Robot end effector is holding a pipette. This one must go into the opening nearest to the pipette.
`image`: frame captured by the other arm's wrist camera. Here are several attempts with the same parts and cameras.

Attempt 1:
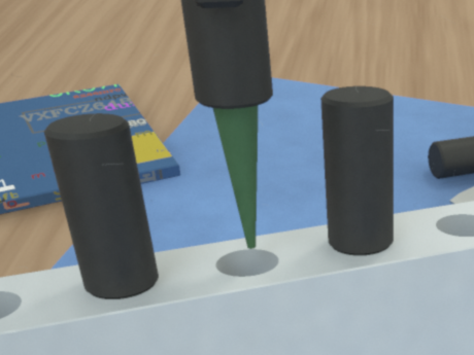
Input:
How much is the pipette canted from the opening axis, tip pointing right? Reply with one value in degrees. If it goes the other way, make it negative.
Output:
0
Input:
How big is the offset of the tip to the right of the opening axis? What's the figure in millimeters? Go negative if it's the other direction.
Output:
1.6
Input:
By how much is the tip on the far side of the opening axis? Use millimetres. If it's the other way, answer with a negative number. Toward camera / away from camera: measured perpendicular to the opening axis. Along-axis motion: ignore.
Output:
0.4

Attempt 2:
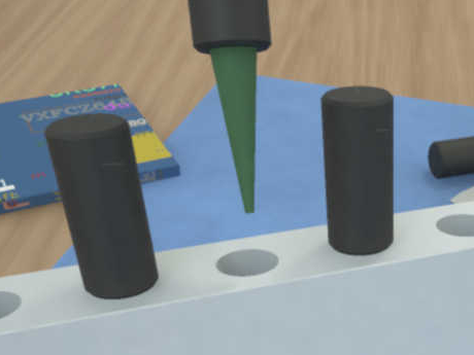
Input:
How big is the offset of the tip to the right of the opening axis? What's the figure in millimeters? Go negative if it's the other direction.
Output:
2.1
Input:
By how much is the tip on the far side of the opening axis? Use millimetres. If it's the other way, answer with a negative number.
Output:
-5.8

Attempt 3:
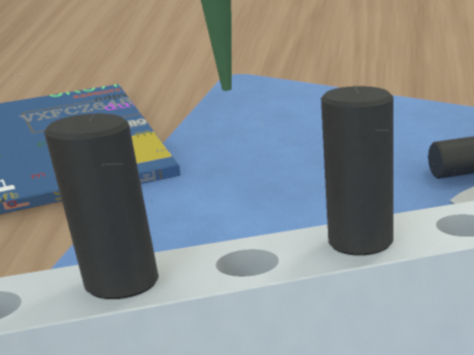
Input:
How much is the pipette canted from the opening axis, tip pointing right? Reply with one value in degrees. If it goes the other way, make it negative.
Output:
0
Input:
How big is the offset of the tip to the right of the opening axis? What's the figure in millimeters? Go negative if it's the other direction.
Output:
0.0
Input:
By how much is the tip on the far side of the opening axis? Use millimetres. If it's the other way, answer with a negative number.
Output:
0.0

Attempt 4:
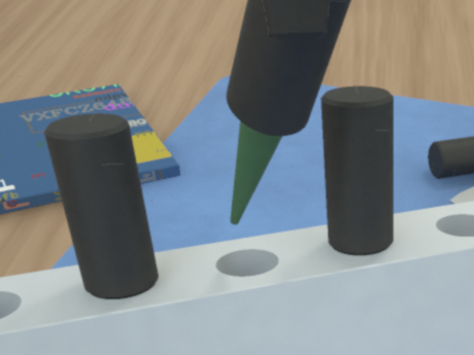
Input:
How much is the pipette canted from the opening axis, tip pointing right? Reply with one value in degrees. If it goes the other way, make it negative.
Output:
-16
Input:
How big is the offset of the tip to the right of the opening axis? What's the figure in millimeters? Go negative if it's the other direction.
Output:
-2.2
